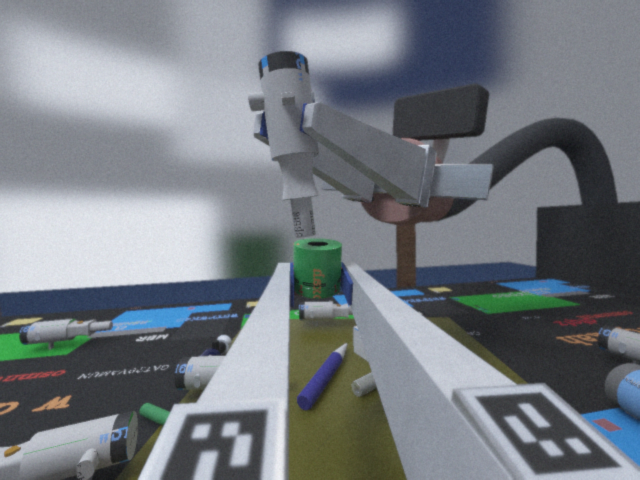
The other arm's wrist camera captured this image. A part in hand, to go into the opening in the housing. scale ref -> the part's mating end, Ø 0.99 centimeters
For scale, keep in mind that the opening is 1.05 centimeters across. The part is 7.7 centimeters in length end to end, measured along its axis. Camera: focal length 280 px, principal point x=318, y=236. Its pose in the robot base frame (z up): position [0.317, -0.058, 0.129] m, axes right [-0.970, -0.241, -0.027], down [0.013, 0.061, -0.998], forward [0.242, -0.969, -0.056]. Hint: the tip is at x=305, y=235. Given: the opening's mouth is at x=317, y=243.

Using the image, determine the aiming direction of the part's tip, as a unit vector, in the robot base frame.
[-0.08, -0.08, -0.99]
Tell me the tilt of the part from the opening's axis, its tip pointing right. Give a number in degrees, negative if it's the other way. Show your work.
Tip at x=305, y=235
50 mm back along its center line: x=291, y=127
If it were straight, that would be at x=306, y=123
The difference has a component of 15.8 px left
At about 2.25 px/mm, that's 15.8 / 2.25 = 7.0 mm
Its tail end leans asin(7.0 / 50) = 8° that way, so its tip points right
Final answer: 8
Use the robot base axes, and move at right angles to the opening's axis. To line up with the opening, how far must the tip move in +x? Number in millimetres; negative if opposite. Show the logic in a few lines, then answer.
Move right ≈ 6.0 mm, along [-0.96, -0.26, -0.04]
Move away from the camera ≈ 6.2 mm, along [0.25, -0.95, 0.16]
x: 6.0 × -0.96 + 6.2 × 0.25 = -4.2 mm
Final answer: -4.2
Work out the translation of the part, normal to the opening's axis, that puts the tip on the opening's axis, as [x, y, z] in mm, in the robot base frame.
[-4.2, -7.5, 0.7]
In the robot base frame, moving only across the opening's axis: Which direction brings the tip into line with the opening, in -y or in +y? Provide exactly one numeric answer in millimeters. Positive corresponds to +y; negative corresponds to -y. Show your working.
Move right ≈ 6.0 mm, along [-0.96, -0.26, -0.04]
Move away from the camera ≈ 6.2 mm, along [0.25, -0.95, 0.16]
y: 6.0 × -0.26 + 6.2 × -0.95 = -7.4 mm
Final answer: -7.4
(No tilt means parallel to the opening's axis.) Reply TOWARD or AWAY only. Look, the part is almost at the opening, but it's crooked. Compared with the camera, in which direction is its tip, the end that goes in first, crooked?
TOWARD
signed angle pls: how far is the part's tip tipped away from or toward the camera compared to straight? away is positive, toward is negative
-6°
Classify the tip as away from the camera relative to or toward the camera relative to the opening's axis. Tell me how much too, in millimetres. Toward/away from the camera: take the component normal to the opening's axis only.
Toward, 6.2 mm
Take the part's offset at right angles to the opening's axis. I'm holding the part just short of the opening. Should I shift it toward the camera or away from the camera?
I should shift it away from the camera.
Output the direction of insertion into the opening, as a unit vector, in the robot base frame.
[0.08, -0.14, -0.99]
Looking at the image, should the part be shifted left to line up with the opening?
No
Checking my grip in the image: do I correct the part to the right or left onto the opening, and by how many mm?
Right, 6.0 mm
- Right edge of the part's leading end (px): x=315, y=234
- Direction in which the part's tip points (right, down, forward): [0.12, 0.99, 0.11]
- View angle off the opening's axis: 76°
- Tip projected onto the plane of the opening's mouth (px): x=305, y=246
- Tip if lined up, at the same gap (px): x=318, y=233
